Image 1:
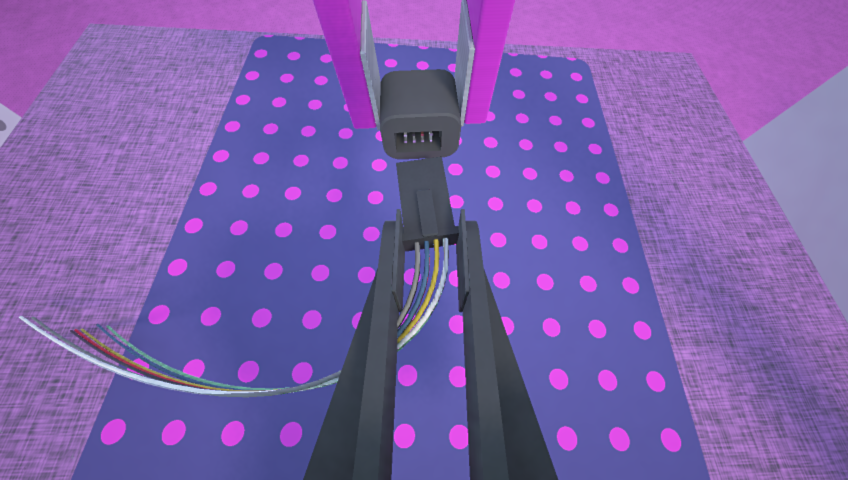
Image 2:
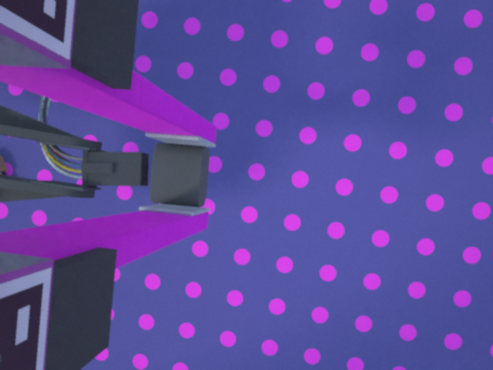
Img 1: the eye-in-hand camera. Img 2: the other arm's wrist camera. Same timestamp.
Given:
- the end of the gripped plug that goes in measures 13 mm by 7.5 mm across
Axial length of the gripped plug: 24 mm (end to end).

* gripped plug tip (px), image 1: x=419, y=166
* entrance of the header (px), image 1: x=418, y=142
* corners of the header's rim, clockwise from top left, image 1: x=393, y=132, x=442, y=130, x=441, y=150, x=396, y=152
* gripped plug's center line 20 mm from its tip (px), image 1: x=429, y=229
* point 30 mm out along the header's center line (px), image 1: x=423, y=234
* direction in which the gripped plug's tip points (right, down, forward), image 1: [-0.14, -0.92, 0.36]
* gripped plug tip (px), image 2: x=145, y=169
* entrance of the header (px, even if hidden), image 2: x=158, y=170
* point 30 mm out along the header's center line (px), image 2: x=83, y=163
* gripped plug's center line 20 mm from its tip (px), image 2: x=97, y=169
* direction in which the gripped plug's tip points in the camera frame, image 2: [0.99, 0.01, -0.13]
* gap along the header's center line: 6 mm
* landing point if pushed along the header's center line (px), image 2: x=161, y=170
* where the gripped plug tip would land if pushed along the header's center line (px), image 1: x=418, y=149
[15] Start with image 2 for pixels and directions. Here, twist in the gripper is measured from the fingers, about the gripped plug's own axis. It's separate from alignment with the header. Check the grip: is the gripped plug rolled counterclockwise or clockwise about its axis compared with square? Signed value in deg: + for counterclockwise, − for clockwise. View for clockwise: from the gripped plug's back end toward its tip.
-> +2
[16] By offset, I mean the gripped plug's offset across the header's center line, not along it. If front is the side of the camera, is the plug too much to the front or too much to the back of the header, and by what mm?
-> Too much to the back, 3 mm.
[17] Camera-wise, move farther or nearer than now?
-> Nearer
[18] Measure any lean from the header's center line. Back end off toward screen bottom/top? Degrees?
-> Toward screen bottom, 5°
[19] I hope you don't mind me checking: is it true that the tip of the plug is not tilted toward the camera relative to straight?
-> No
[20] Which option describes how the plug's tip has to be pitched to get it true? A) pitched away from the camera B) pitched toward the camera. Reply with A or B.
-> A
